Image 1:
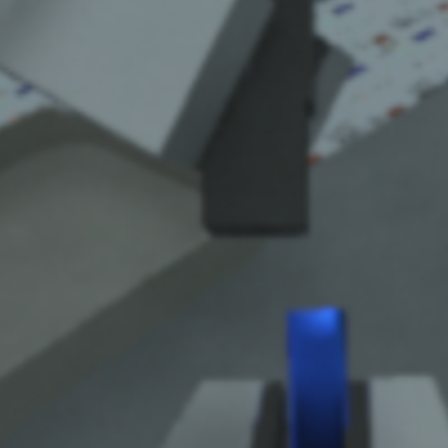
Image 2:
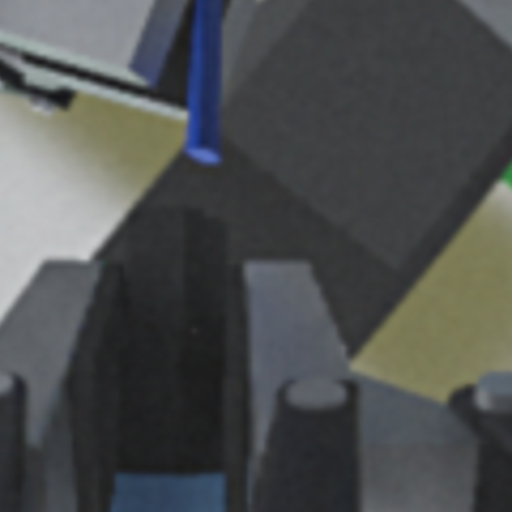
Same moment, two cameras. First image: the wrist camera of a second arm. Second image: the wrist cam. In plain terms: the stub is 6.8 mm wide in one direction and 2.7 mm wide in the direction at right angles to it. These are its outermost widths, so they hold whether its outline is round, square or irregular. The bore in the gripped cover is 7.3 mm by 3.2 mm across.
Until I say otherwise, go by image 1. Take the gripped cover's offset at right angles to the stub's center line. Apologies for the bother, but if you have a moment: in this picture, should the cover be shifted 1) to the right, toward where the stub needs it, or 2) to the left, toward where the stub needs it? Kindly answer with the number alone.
1
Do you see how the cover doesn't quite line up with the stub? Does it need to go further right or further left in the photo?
It needs to go further right.
